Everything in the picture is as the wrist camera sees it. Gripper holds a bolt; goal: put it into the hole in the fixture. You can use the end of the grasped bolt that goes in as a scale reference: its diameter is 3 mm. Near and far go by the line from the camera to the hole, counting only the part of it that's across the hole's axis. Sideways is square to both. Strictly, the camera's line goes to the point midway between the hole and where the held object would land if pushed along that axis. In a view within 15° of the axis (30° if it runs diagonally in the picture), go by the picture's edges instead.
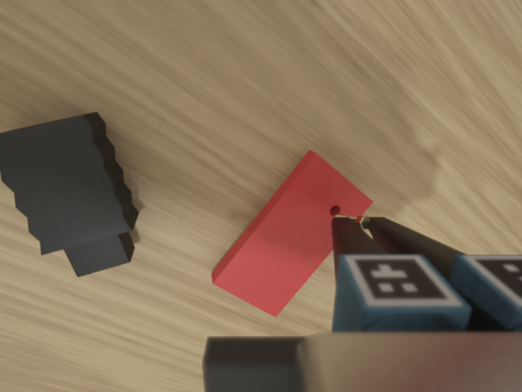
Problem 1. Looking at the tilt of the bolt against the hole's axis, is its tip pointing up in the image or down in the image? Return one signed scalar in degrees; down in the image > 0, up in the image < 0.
20
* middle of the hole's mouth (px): (335, 211)
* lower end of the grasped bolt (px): (336, 218)
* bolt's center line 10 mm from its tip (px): (353, 221)
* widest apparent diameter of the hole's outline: 11 px
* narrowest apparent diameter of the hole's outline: 9 px
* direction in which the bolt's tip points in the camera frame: [-0.41, -0.03, 0.91]
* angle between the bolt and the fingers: 30 deg
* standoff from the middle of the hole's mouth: 2.4 mm
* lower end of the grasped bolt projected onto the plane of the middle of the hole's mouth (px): (334, 216)
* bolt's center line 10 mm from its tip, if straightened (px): (348, 228)
